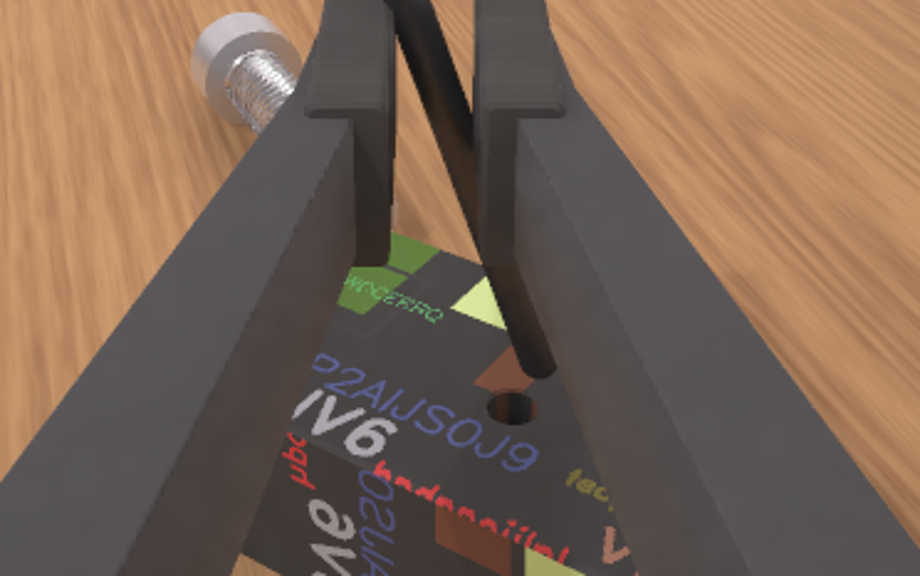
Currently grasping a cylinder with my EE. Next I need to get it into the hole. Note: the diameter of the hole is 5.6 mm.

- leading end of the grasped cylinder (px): [544, 373]
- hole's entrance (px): [512, 406]
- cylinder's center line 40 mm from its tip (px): [426, 53]
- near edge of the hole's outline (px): [511, 423]
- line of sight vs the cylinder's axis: 52 degrees
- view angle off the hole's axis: 51 degrees
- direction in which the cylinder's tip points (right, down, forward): [0.31, 0.86, 0.40]
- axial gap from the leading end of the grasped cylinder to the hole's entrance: 6 mm
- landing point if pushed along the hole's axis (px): [542, 415]

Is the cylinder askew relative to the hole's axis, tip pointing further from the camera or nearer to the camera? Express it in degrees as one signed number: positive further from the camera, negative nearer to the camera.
3

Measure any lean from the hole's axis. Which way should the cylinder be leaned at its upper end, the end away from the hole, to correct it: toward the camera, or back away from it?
Back away from it

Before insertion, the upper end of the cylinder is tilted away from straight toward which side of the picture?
Left

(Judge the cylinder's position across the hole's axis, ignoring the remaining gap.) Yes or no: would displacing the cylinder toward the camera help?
No

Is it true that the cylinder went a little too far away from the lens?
No

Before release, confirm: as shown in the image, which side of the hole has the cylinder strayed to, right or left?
Right

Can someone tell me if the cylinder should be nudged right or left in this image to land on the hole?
It should be nudged left.
